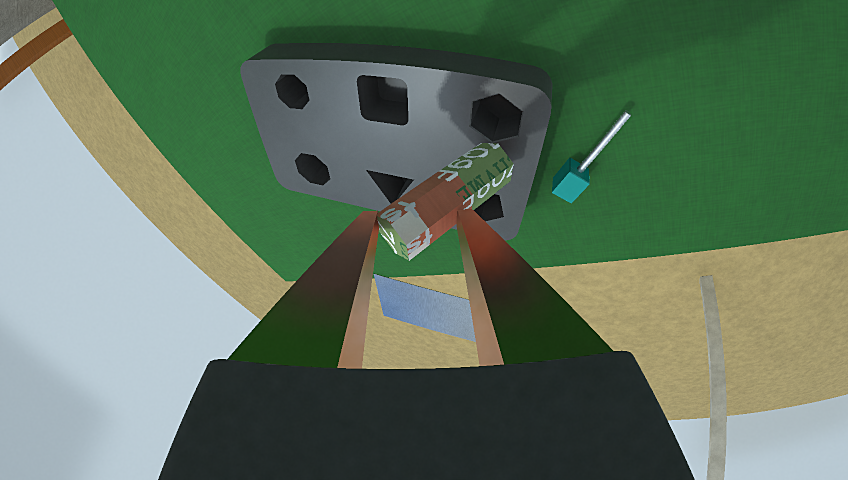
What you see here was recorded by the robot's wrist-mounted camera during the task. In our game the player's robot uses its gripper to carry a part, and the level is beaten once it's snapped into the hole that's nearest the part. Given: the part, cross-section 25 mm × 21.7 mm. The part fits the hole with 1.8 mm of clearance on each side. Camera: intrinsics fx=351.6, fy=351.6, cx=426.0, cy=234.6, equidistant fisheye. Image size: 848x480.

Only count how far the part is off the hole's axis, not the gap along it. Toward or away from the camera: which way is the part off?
Away from the camera
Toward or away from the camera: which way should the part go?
Toward the camera
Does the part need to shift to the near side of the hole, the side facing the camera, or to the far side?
near
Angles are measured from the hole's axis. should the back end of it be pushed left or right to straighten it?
right
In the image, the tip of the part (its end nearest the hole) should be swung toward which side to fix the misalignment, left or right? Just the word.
left
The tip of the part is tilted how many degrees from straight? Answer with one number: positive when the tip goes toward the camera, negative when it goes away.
+9.4°
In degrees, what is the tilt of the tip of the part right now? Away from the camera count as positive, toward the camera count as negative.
-9.4°
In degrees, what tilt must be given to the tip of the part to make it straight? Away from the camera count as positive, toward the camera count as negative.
+9.4°
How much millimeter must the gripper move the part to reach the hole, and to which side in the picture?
6 mm to the left
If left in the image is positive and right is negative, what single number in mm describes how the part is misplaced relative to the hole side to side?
-6 mm
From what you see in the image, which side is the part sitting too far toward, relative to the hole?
The right
